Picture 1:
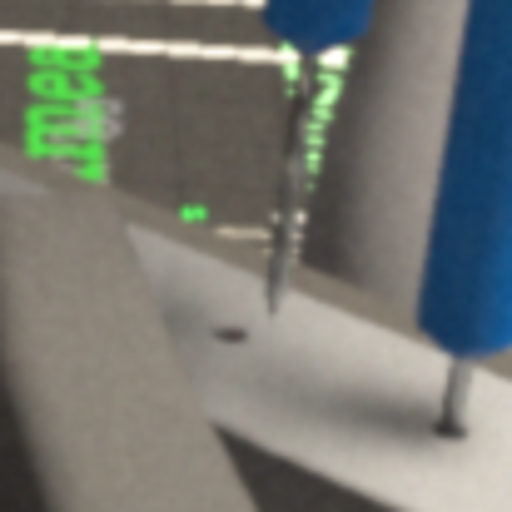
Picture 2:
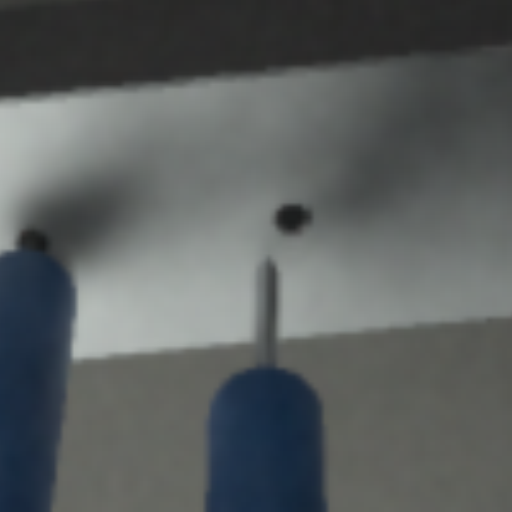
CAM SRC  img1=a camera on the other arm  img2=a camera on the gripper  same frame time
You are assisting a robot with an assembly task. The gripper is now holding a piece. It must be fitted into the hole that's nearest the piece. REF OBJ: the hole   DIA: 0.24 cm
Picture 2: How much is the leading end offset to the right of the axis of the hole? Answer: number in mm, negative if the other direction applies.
-2.3
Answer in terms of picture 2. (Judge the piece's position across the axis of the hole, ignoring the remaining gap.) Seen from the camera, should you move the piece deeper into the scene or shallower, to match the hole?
Shallower
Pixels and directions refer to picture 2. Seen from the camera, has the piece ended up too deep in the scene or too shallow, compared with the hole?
Too deep
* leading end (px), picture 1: (272, 319)
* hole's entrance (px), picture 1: (229, 333)
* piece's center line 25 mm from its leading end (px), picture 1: (310, 49)
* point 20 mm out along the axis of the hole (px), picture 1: (257, 122)
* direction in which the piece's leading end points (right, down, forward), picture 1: [-0.03, 0.88, 0.48]
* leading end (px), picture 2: (266, 256)
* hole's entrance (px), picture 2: (293, 218)
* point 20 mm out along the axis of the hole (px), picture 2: (295, 329)
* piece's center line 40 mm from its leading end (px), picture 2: (266, 502)
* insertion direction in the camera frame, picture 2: [0.00, -0.57, 0.82]
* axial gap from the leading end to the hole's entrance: 1.6 mm
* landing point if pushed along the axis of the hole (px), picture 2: (266, 248)
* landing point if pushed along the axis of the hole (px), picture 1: (270, 335)
